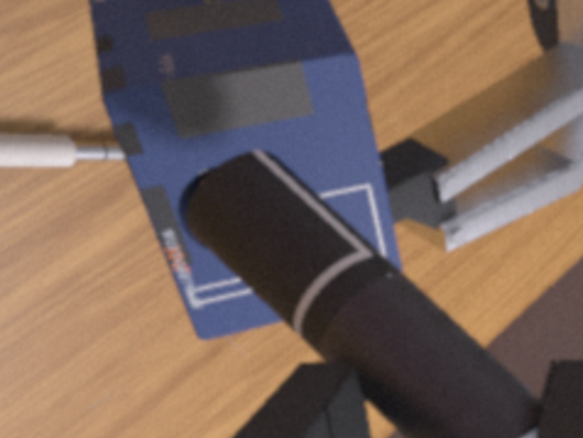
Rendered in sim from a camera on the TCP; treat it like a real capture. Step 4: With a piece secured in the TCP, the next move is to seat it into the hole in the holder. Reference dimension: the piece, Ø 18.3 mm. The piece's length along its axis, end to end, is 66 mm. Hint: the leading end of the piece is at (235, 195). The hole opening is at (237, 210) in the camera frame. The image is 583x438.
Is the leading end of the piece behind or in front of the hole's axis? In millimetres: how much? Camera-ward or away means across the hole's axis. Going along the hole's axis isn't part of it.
In front, 10.2 mm

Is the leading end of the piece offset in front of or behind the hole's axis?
In front

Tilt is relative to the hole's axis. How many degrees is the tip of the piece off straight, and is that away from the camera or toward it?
19°, toward the camera

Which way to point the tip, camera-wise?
Away from the camera.

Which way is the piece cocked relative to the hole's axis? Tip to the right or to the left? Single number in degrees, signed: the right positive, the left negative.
-26

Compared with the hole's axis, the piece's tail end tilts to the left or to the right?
Right

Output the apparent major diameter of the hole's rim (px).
115 px

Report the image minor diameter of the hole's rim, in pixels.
91 px

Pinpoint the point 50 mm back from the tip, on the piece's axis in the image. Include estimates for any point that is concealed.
(450, 397)

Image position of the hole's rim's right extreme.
(292, 201)

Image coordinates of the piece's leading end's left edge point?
(186, 224)

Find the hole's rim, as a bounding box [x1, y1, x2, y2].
[178, 163, 293, 254]

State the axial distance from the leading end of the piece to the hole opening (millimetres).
11.4 mm

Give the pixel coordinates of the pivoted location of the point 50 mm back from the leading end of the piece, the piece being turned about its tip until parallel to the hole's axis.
(290, 395)

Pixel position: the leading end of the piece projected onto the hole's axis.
(247, 247)

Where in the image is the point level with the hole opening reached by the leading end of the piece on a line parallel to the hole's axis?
(226, 159)

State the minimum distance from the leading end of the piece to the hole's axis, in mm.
10.2 mm
